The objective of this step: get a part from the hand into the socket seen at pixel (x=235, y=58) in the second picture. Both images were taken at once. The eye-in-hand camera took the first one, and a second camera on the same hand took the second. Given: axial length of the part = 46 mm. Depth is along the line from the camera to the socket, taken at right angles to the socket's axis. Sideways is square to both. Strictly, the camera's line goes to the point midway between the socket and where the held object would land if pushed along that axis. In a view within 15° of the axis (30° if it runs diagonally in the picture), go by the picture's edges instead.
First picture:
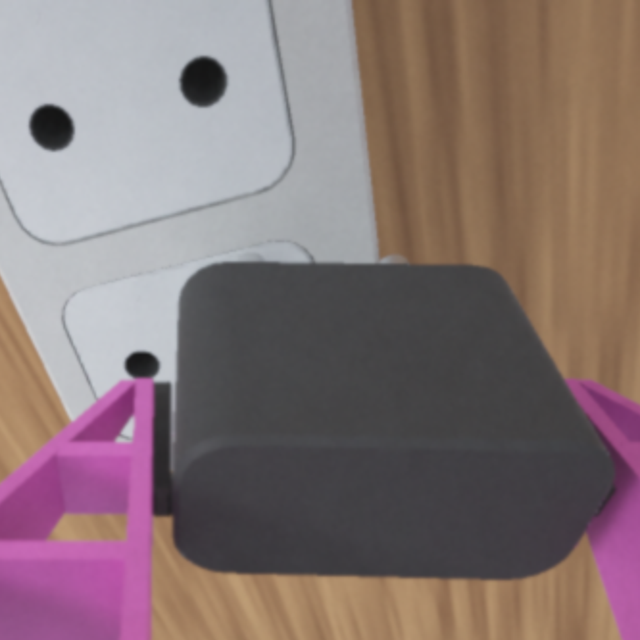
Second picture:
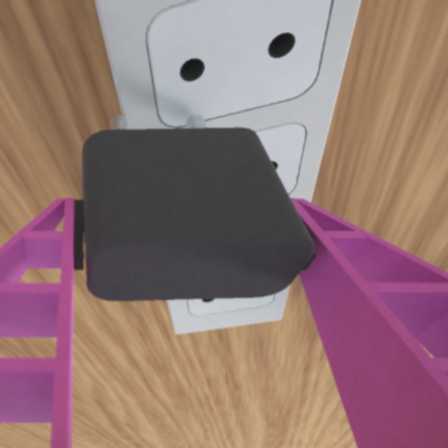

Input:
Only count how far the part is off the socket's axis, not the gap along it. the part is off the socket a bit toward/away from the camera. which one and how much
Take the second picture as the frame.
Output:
away, 5.6 mm
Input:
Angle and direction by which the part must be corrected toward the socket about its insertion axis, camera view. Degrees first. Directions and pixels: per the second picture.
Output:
16° counterclockwise
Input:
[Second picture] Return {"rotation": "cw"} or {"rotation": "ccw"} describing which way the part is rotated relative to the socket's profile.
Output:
{"rotation": "cw"}
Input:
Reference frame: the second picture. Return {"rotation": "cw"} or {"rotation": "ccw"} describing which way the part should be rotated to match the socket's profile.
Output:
{"rotation": "ccw"}
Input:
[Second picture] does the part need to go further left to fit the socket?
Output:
no
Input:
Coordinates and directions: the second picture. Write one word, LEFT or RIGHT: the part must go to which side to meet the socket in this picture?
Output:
RIGHT
